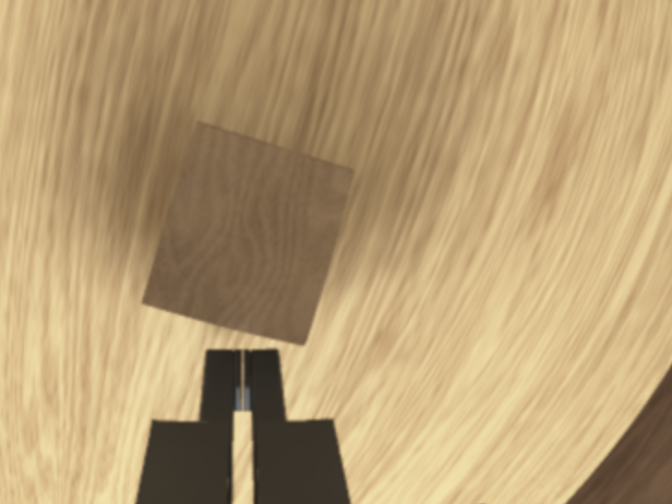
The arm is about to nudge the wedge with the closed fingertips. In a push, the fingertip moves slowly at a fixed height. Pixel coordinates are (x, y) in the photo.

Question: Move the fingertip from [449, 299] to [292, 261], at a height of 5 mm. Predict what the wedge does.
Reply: It slides along with almost no turn.
